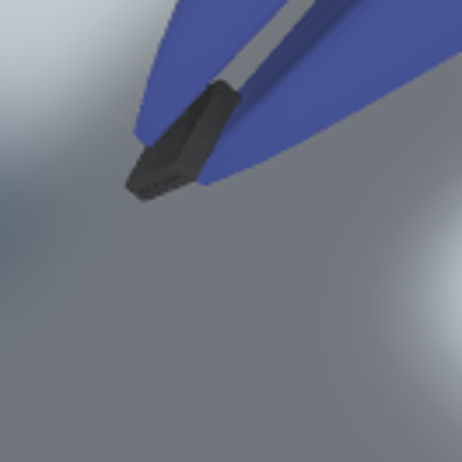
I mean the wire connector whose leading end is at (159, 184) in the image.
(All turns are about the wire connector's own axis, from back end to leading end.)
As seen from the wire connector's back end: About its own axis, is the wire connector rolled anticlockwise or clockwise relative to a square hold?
Anticlockwise

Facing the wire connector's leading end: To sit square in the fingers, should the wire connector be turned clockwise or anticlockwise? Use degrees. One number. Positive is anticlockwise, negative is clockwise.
7
